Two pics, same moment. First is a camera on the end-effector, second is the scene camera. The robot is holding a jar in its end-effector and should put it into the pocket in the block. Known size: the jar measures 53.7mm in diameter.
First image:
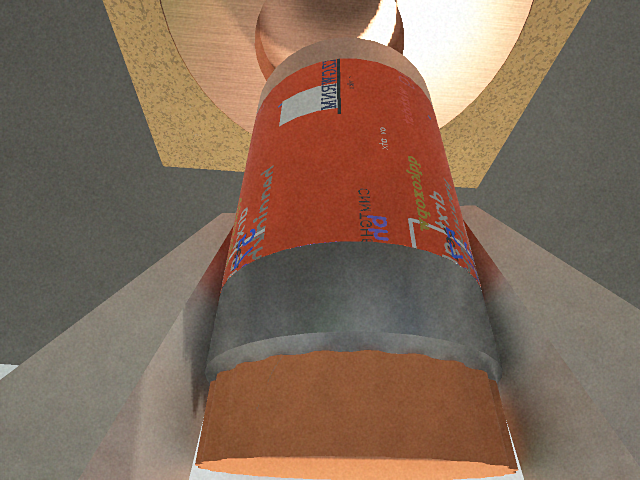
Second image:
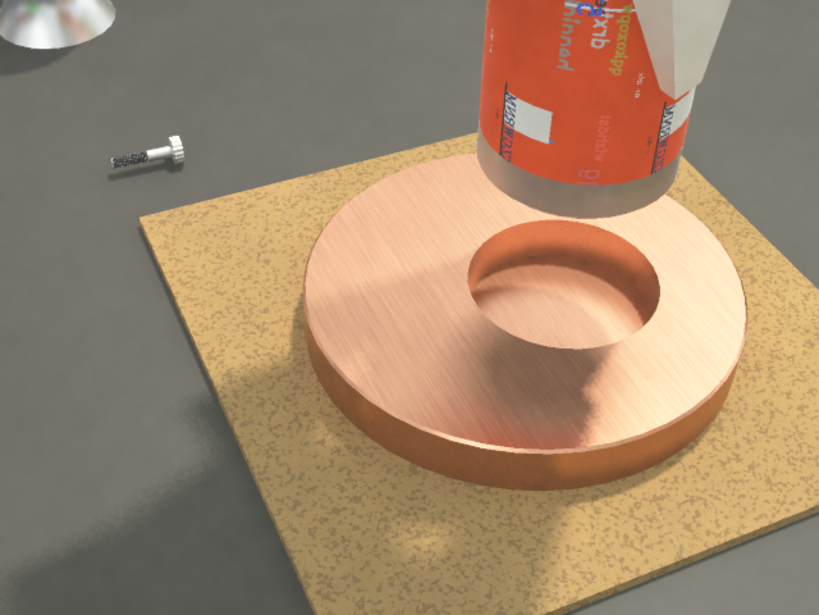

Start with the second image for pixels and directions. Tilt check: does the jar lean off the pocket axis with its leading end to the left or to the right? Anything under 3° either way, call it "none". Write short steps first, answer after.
Leading end at (576, 160)
30 mm back along its center line: (589, 64)
If it were straight, that would be at (589, 64)
The difference has a component of 0.0 px to the left
At about 3.99 px/mm, that's 0.0 / 3.99 = 0.0 mm
Its tail end leans asin(0.0 / 30) = 0° that way
Final answer: none

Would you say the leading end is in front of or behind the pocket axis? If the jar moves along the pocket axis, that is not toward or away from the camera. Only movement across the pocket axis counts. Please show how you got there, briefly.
The second image: leading end at (576, 160), pocket at (563, 280)
The first image: leading end at (343, 121), pocket at (329, 51)
Let g be the gap along the axis, d the offset away from the second image's camera, and s the offset to the right in the second image
s ≈ -1.2 mm
In the second image it looks 32.4 mm out along the axis: 0.75 g + 0.66 d = 32.4
In the first image it looks 4.8 mm across the axis (right is positive): 0.77 d - 0.64 s = 4.8
Solving: g = 38.6 mm, d = 5.2 mm
Final answer: behind

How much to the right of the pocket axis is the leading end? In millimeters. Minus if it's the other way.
-1.2

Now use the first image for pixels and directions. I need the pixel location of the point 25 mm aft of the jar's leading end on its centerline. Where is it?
(344, 177)

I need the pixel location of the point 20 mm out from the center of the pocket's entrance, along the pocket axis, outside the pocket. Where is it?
(328, 81)

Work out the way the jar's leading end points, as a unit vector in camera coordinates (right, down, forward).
[0.02, -0.81, 0.58]

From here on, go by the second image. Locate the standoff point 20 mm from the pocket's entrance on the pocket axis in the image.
(571, 226)

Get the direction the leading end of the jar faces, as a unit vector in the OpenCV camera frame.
[-0.02, 0.73, 0.69]

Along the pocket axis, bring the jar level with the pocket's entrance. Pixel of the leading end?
(561, 268)

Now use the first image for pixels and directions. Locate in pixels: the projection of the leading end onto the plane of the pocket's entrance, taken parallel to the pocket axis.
(341, 58)

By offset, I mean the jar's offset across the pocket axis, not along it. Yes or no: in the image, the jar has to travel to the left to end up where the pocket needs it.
Yes
